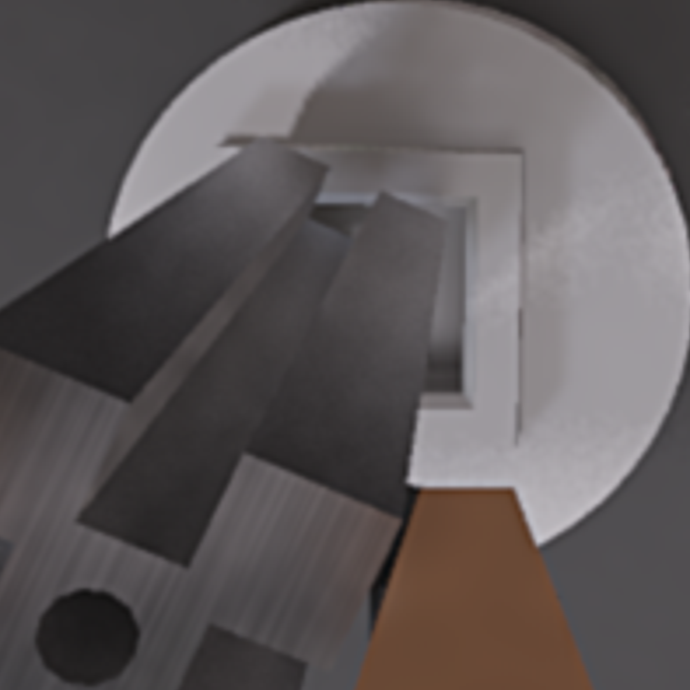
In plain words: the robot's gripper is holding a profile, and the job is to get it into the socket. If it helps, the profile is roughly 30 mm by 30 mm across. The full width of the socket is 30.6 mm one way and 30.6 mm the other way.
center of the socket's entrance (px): (366, 301)
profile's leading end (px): (312, 269)
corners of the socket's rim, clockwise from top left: (269, 204), (465, 208), (462, 397), (269, 394)
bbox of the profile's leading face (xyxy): [175, 135, 448, 399]
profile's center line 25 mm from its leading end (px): (292, 302)
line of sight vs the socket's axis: 16 deg
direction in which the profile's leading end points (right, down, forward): [-0.12, -0.09, 0.99]
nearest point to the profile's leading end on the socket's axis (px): (354, 320)
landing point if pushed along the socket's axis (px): (327, 253)
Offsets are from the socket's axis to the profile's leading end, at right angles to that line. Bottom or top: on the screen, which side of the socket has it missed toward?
top
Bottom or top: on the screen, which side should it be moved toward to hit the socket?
bottom
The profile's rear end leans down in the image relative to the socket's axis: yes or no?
no
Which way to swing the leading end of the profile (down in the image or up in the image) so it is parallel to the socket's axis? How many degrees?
2 deg up
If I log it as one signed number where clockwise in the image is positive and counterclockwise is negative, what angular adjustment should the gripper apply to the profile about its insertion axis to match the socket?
-25°
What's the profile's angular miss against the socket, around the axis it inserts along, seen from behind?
25 degrees clockwise
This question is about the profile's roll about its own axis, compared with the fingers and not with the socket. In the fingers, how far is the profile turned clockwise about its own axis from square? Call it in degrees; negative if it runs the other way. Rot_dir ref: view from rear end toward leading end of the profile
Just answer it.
24
